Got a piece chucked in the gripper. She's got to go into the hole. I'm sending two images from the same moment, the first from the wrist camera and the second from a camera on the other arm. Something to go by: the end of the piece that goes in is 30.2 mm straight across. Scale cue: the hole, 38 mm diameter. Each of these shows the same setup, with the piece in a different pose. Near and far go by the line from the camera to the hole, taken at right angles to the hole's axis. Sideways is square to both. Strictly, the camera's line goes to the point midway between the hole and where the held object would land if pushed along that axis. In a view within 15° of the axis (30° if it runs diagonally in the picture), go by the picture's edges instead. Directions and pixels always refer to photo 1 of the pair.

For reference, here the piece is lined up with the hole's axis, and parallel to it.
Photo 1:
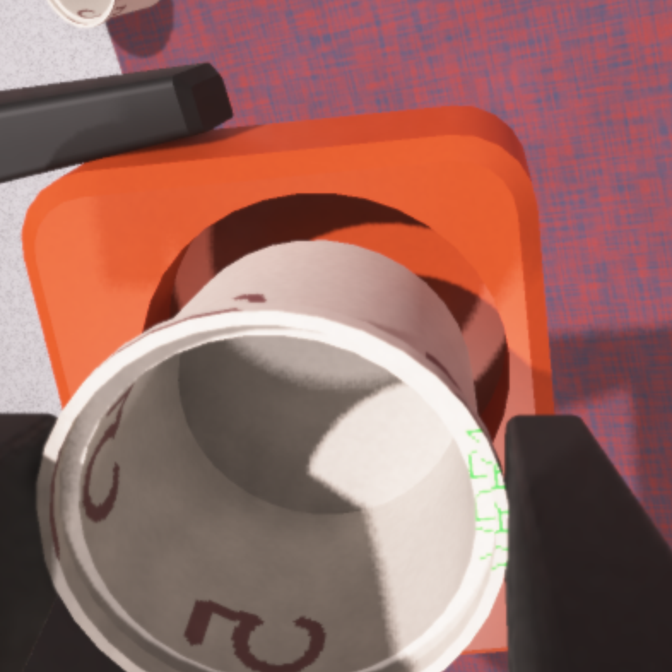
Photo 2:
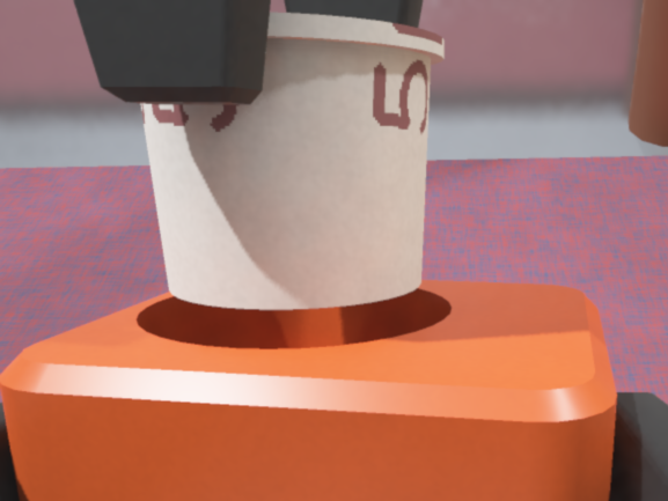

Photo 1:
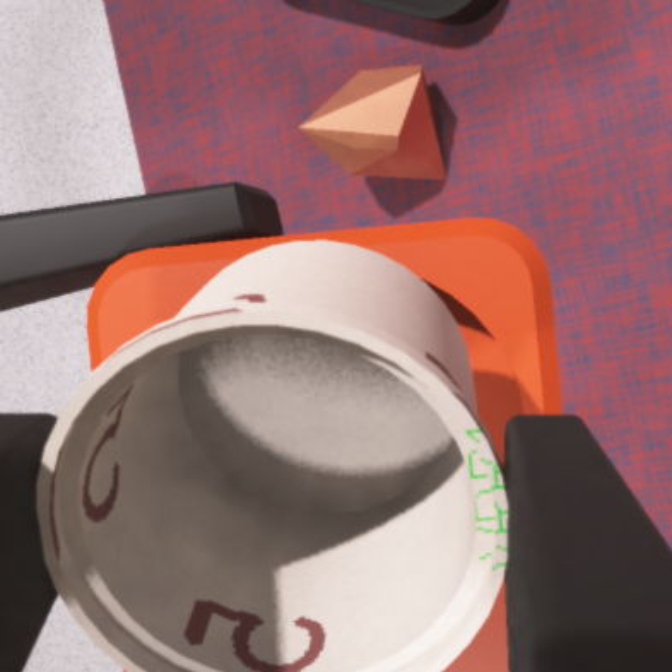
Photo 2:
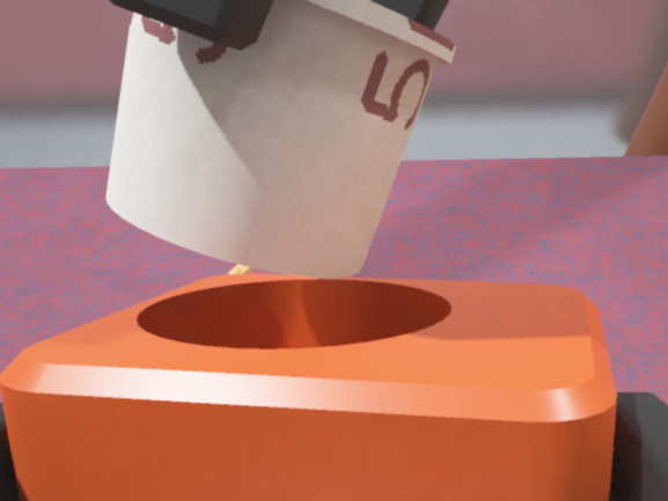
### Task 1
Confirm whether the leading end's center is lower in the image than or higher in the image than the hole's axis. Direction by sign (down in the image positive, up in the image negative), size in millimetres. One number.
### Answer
-6
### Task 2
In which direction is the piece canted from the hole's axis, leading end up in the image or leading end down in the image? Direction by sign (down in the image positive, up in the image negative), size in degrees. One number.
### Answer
-19
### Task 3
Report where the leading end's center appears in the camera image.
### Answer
(322, 385)

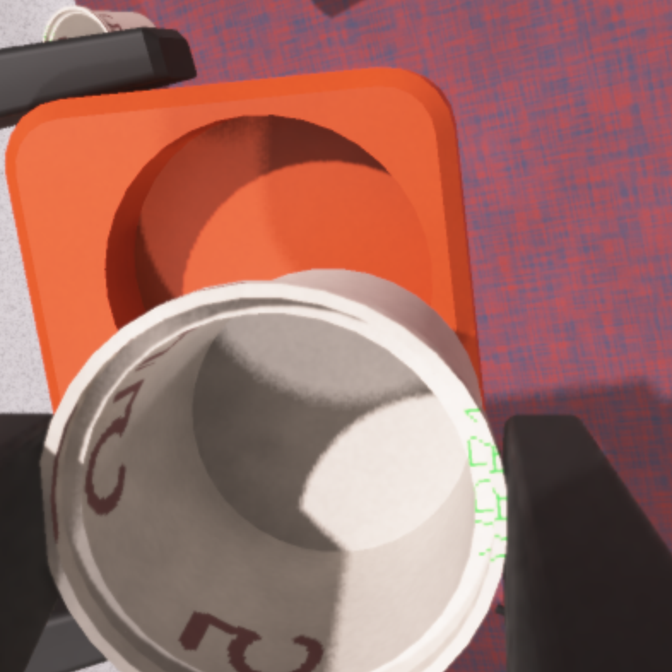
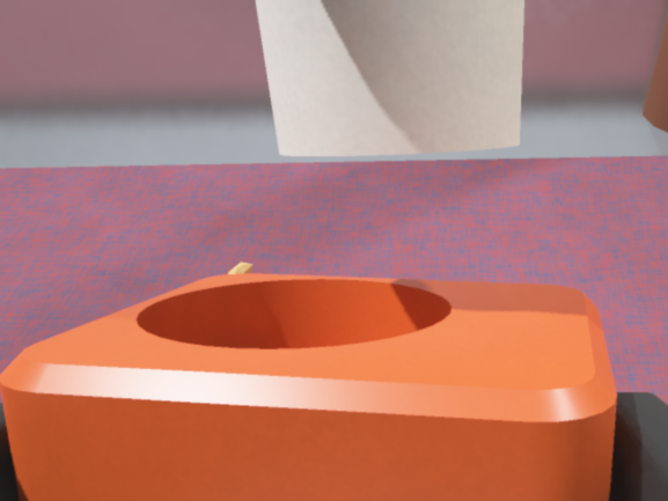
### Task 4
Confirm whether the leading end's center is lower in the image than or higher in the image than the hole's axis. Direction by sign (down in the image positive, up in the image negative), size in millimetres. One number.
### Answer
+10
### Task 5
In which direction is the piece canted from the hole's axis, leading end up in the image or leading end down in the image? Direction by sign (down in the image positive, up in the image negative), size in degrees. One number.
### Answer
+2
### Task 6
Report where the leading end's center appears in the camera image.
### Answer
(333, 416)

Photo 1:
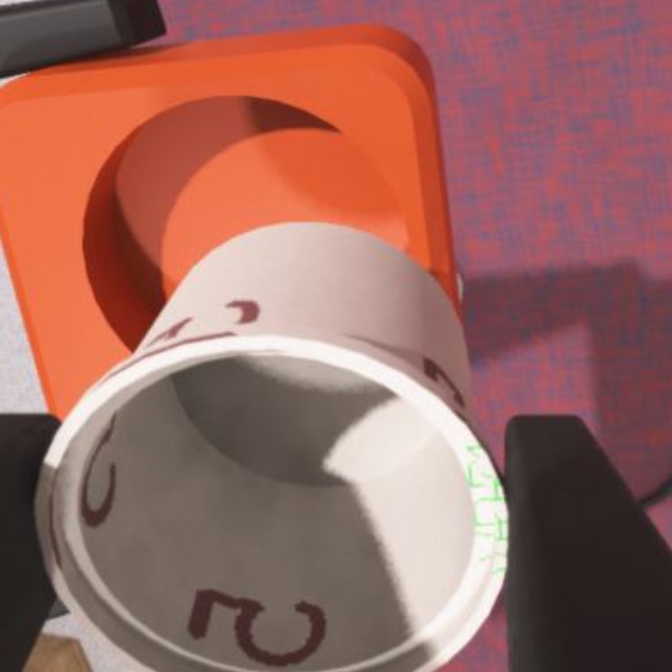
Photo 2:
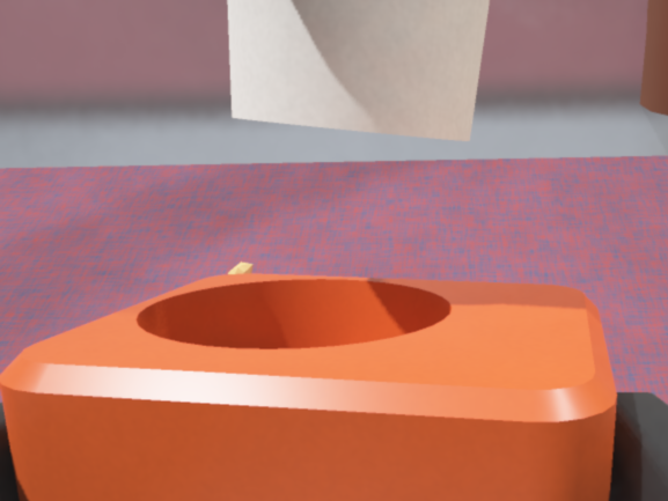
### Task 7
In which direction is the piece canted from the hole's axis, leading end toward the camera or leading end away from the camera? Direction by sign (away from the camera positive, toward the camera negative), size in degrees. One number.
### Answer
-4
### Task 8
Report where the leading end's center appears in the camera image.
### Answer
(315, 363)
